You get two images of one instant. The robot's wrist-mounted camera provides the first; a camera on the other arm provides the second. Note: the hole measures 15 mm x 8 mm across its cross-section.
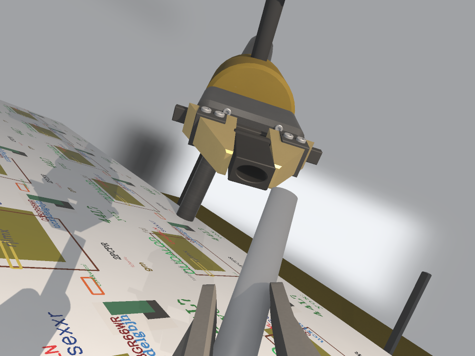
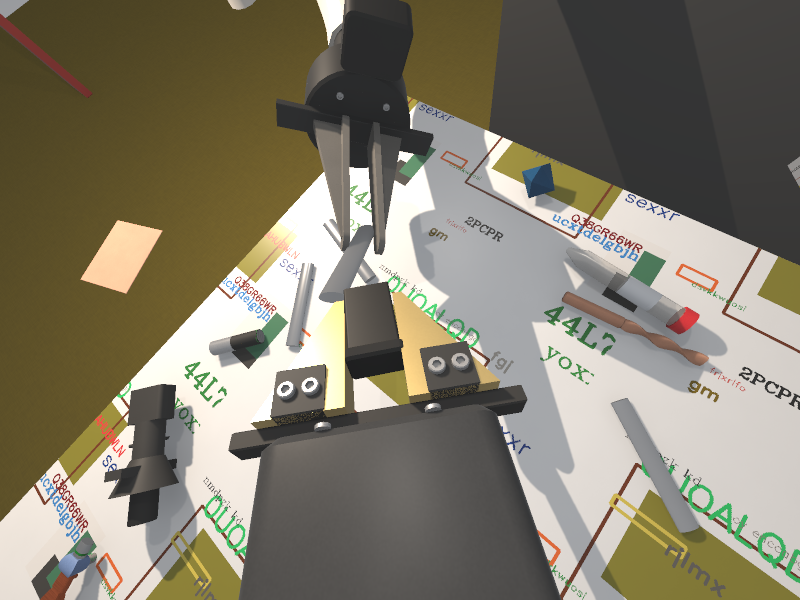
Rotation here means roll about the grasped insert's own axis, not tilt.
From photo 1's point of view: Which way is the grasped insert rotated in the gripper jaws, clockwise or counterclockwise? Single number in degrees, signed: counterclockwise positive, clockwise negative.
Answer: -18
